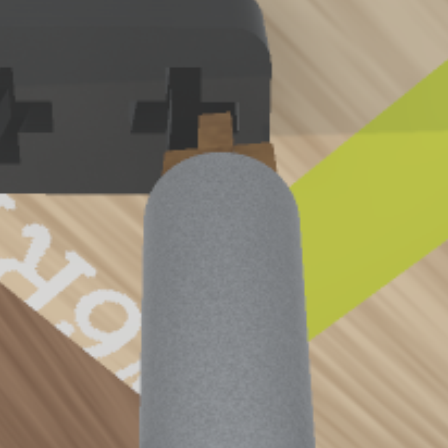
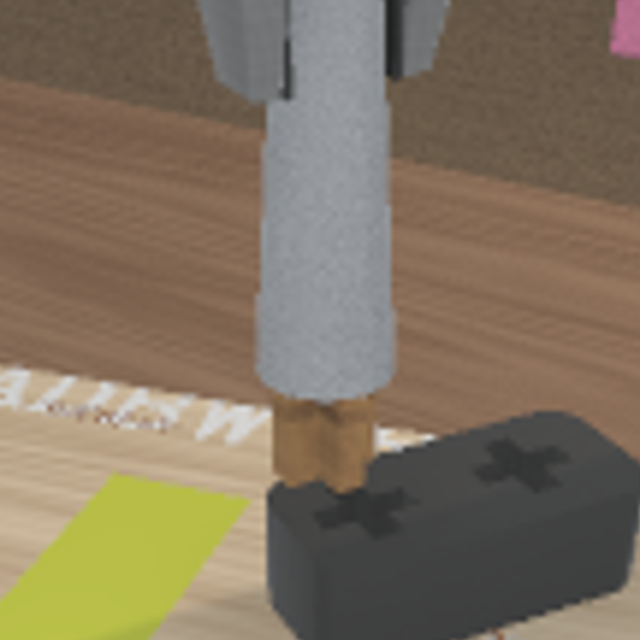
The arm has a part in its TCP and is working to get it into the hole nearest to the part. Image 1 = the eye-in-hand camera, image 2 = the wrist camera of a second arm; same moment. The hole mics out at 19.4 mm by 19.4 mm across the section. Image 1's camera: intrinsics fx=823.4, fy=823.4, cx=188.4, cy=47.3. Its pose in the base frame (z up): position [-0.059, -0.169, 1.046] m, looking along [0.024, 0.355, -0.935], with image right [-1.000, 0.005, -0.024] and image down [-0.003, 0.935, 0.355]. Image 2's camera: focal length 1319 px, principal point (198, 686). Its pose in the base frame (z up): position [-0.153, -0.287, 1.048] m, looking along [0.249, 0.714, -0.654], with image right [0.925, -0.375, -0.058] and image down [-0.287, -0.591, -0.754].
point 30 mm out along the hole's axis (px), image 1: (177, 207)
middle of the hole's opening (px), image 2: (364, 508)
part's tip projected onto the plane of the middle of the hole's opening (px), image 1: (219, 136)
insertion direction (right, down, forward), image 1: [0.02, -0.35, 0.93]
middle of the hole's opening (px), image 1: (183, 117)
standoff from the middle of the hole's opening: 8.6 mm

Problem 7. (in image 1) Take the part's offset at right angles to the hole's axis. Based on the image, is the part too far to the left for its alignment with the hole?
No

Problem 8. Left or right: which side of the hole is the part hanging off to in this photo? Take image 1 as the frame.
right
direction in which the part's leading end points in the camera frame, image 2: [0.06, 0.75, 0.65]
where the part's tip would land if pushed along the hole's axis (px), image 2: (324, 507)
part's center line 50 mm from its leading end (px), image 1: (225, 371)
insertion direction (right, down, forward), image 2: [0.06, 0.75, 0.65]

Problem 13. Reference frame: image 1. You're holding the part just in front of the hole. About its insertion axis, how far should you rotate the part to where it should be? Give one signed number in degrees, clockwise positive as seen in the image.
+5.9°

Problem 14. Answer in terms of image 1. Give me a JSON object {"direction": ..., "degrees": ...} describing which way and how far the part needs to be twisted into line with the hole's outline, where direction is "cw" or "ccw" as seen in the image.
{"direction": "cw", "degrees": 5.9}
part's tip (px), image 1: (219, 159)
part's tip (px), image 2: (324, 467)

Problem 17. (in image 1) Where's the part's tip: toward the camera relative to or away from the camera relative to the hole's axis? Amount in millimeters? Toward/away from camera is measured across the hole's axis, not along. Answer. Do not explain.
away, 3.6 mm

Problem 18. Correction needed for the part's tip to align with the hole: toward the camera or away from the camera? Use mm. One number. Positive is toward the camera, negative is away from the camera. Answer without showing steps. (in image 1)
3.6
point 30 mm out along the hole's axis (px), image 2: (368, 360)
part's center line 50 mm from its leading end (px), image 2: (325, 192)

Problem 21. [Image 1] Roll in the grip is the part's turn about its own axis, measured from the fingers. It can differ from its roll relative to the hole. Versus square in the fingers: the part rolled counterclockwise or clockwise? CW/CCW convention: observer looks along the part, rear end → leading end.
counterclockwise
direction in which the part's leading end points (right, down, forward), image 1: [0.02, -0.35, 0.93]
